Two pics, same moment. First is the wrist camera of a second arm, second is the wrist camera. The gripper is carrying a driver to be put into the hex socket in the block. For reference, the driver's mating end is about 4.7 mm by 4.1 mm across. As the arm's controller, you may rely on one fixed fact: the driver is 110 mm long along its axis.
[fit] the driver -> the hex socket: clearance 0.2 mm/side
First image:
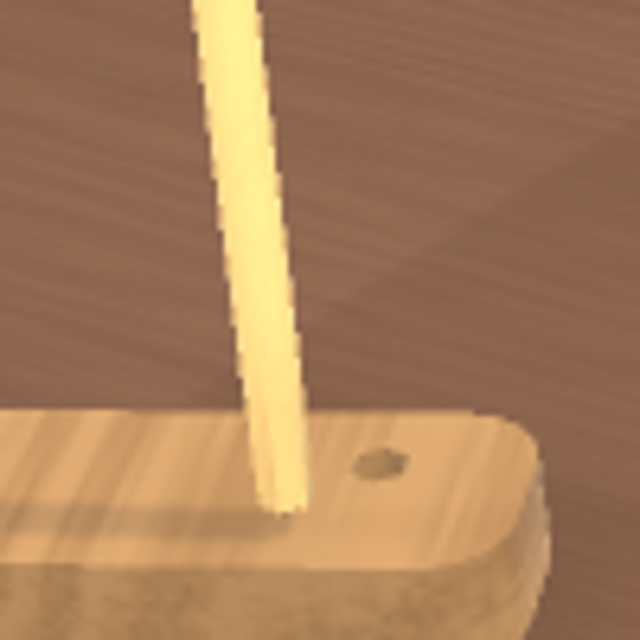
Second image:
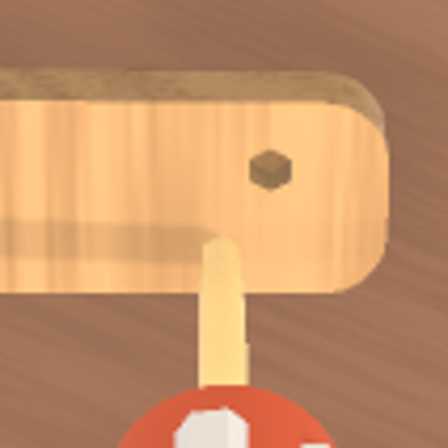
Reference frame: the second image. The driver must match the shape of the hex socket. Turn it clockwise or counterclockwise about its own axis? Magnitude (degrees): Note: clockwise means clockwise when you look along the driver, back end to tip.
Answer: 0°
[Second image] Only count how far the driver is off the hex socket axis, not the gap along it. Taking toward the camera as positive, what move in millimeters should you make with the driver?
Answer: 9.4 mm
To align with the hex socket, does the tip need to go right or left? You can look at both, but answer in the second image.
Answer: Right
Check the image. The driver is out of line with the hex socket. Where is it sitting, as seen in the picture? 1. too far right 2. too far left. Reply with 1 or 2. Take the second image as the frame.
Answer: 2
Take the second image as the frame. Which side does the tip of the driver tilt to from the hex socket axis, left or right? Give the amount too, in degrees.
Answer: Left, 2°
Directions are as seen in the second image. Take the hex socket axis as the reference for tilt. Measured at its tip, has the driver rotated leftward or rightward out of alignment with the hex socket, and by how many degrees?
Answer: Leftward, 2°
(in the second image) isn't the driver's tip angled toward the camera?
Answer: no
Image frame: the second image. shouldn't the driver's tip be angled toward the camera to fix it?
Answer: yes
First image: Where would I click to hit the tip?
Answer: (287, 502)
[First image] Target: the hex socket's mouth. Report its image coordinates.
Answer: (379, 465)
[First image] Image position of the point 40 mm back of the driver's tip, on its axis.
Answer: (229, 37)
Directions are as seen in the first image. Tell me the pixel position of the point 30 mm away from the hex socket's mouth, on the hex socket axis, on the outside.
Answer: (327, 140)
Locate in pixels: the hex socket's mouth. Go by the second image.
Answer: (270, 170)
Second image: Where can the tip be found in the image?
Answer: (220, 254)
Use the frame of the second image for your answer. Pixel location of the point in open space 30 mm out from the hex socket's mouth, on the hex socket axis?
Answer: (270, 290)
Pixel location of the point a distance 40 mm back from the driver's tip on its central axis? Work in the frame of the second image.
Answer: (224, 414)
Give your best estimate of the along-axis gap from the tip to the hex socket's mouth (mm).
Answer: 2.3 mm
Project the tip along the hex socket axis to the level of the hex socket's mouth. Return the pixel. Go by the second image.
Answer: (221, 245)
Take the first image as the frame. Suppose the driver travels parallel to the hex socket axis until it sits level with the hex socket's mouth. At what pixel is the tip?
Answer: (291, 526)
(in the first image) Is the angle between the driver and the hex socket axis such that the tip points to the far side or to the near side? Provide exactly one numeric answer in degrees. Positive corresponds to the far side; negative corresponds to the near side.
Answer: -3
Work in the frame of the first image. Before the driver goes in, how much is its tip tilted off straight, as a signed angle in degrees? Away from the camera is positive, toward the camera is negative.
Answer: -3°
